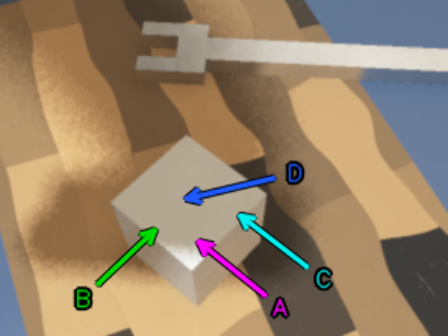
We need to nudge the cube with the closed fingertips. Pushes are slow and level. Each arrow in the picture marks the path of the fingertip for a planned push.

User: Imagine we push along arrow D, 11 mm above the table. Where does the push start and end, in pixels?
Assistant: From (273, 178) to (187, 198)

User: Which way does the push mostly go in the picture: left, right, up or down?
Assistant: left

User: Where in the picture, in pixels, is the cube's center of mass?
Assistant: (192, 224)

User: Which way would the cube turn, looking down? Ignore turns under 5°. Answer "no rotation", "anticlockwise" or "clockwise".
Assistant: anticlockwise
